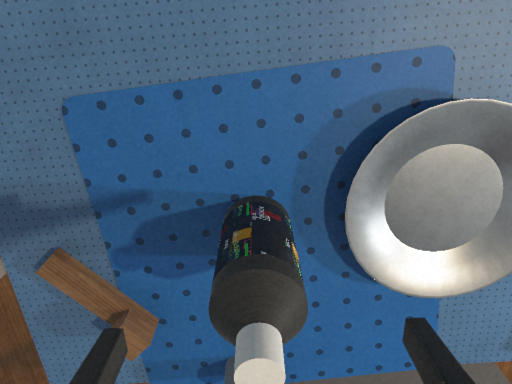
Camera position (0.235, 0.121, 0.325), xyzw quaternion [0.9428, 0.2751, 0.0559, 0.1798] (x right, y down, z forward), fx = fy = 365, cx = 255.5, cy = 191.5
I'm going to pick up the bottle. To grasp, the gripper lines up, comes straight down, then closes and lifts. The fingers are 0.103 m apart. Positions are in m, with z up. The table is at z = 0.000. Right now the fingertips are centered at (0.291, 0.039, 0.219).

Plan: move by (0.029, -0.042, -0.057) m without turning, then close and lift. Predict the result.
A finger catches its edge, and pushes it aside.

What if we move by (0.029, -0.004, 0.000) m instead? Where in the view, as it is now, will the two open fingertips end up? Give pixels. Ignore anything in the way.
(190, 377) and (454, 368)

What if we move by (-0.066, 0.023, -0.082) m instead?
(80, 142) and (277, 134)
